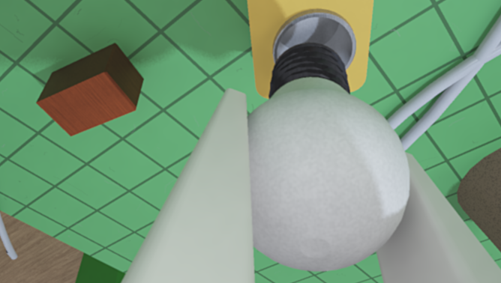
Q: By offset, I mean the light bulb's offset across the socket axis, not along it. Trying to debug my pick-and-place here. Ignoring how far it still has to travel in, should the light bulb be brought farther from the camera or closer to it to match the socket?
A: Closer

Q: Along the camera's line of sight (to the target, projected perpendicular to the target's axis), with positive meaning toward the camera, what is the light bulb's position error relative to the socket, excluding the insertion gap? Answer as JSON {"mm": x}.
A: {"mm": -2.1}

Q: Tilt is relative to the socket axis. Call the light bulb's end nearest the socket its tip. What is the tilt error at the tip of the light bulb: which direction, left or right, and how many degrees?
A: Right, 5°

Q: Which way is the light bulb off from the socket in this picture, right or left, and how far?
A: Left, 4.0 mm

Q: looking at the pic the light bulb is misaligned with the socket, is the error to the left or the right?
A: to the left

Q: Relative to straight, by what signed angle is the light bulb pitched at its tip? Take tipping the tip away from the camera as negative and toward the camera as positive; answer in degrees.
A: -5°

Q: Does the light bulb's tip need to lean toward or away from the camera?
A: It needs to lean toward the camera.
